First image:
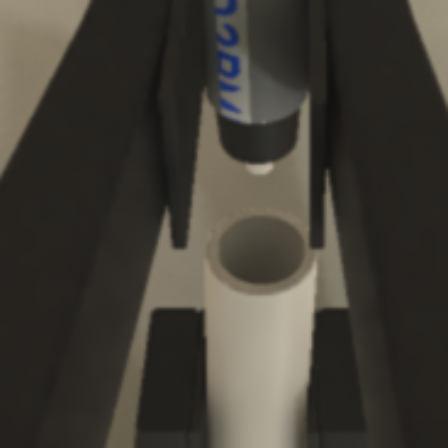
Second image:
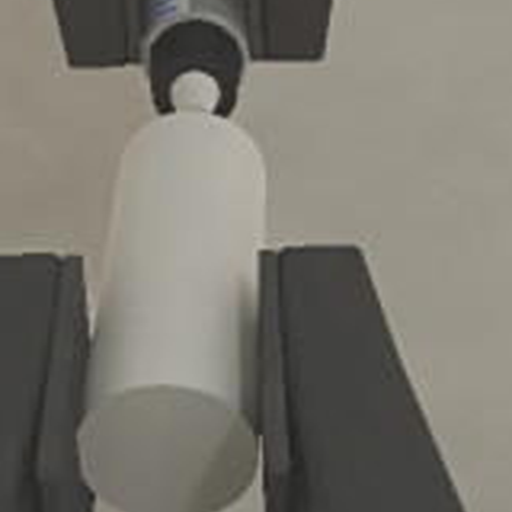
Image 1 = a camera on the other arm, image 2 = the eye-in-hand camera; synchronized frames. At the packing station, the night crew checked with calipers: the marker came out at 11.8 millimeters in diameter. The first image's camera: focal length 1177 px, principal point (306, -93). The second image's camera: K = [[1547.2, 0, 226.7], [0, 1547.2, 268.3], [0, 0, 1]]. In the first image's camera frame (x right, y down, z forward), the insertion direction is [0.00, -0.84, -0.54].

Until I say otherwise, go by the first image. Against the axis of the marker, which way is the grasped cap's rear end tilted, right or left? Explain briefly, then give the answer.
Leading end at (261, 248)
30 mm back along its center line: (257, 378)
If it were straight, that would be at (265, 378)
The difference has a component of 7.7 px left
At about 6.37 px/mm, that's 7.7 / 6.37 = 1.2 mm
Its rear end leans asin(1.2 / 30) = 2° that way, so its leading end points right
Final answer: Left
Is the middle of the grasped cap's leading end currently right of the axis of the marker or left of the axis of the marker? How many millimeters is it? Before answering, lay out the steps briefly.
Leading end at (261, 248), marker at (259, 165)
Gap along the axis ≈ 15.2 mm
Pushed straight on, it lands at (259, 173)
Its miss has a component of 0.7 px left
Scale that way ≈ 7.31 px/mm
Offset = 0.7 / 7.31 = 0.1 mm
Final answer: Left, 0.1 mm
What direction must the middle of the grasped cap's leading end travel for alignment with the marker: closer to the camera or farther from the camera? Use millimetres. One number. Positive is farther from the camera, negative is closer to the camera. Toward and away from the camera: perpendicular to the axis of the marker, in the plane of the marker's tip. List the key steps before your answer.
The first image: leading end at (261, 248), marker at (259, 165)
The second image: leading end at (192, 173), marker at (194, 116)
Let g be the gap along the axis, d the offset away from the first image's camera, and s the offset to the right in the first image
s ≈ -0.1 mm
In the first image it looks 11.8 mm out along the axis: 0.7 g - 0.71 d = 11.8
In the second image it looks 6.3 mm out along the axis: 0.5 g + 0.86 d = 6.3
Solving: g = 15.3 mm, d = -1.6 mm
Final answer: +1.6
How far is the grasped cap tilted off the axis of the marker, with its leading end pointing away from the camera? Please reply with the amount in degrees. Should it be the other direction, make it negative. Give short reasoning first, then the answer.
Leading end at (261, 248)
30 mm back along its center line: (257, 378)
If it were straight, that would be at (265, 378)
The difference has a component of 0.0 px farther from the camera
At about 5.56 px/mm, that's 0.0 / 5.56 = 0.0 mm
Its rear end leans asin(0.0 / 30) = 0° that way
Final answer: 0
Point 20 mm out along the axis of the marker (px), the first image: (262, 262)
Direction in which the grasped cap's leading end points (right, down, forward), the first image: [0.04, -0.84, -0.54]
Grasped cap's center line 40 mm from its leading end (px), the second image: (171, 411)
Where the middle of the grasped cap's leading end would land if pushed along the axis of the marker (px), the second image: (193, 104)
